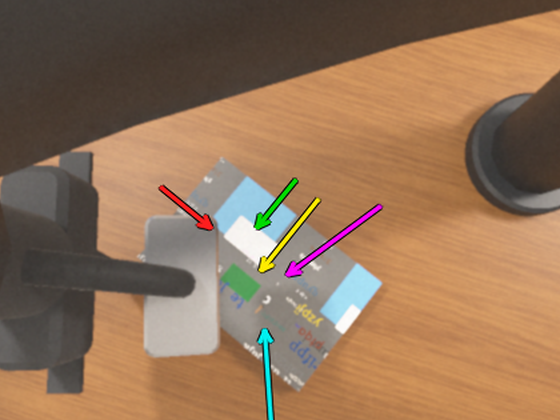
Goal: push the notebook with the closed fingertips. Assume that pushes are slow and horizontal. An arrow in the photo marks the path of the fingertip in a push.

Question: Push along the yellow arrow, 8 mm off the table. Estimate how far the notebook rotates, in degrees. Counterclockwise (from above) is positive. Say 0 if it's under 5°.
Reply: 0
